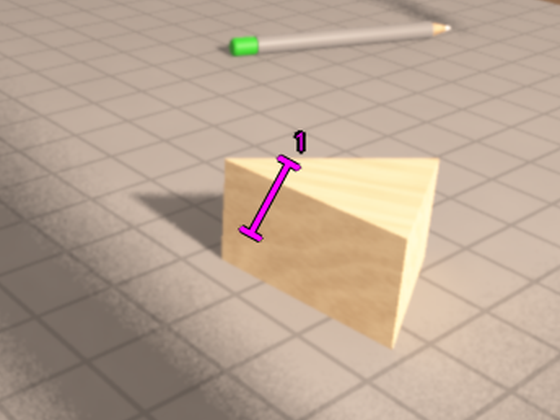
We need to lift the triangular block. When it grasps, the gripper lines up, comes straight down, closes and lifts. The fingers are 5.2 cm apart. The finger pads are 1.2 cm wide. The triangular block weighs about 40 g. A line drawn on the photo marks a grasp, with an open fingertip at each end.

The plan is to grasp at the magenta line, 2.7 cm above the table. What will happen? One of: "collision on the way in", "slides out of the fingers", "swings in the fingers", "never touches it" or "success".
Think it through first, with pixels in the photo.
Open fingertips: (250, 233) and (288, 162)
Way in: clear.
The fingers overlap it by 1.0 cm from their tips.
Width at the pads: 1.9 cm
Once gripped, the pads press on it about 25° from head-on.
Weight: about 40 g
Center of mass: (349, 235), 2.6 cm horizontally from the middle of where it's gripped
The pads can hold that.
Answer: success
